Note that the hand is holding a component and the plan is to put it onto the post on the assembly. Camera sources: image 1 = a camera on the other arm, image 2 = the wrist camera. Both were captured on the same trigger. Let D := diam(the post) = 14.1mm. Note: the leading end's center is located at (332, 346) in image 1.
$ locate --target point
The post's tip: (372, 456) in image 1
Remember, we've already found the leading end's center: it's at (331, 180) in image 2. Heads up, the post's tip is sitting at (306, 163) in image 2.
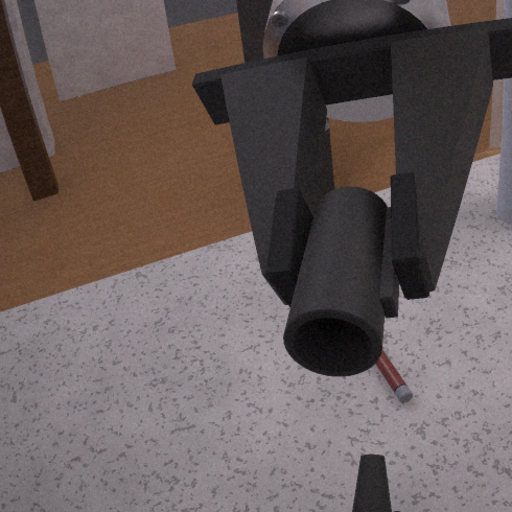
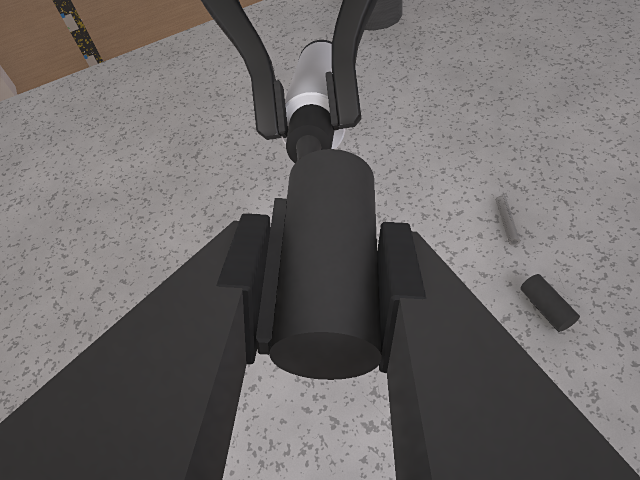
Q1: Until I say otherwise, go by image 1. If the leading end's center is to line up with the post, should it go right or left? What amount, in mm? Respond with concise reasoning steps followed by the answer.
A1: Leading end at (332, 346), post at (372, 456)
Gap along the axis ≈ 20.0 mm
Pushed straight on, it lands at (327, 451)
Its miss has a component of 44.9 px left
Scale that way ≈ 5.79 px/mm
Offset = 44.9 / 5.79 = 7.8 mm
Answer: 7.8 mm right

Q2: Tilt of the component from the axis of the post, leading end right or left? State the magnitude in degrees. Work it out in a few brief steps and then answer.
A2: Leading end at (332, 346)
30 mm back along its center line: (348, 247)
If it were straight, that would be at (338, 215)
The difference has a component of 9.7 px right
At about 4.58 px/mm, that's 9.7 / 4.58 = 2.1 mm
Its tail end leans asin(2.1 / 30) = 4° that way, so its leading end points left
Answer: 4 deg left

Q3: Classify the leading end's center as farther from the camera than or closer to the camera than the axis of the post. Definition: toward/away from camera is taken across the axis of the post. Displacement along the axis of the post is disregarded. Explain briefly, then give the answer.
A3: Image 1: leading end at (332, 346), post at (372, 456)
Image 2: leading end at (331, 180), post at (306, 163)
Let g be the gap along the axis, d the offset away from image 1's camera, and s the offset to the right in image 1
s ≈ -7.8 mm
In image 1 it looks 20.3 mm out along the axis: 0.98 g - 0.21 d - 0.01 s = 20.3
In image 2 it looks 2.7 mm out along the axis: 0.41 g + 0.85 d + 0.33 s = 2.7
Solving: g = 19.9 mm, d = -3.4 mm
Answer: closer

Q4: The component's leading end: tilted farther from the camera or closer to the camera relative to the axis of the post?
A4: closer
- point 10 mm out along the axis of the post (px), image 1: (373, 403)
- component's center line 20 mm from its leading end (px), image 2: (328, 254)
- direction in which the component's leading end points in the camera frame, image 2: [0.04, -0.79, 0.61]
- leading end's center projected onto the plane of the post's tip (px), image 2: (333, 146)

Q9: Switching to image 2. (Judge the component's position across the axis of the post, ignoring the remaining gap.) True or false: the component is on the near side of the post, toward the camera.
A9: True

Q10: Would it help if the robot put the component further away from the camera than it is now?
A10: Yes
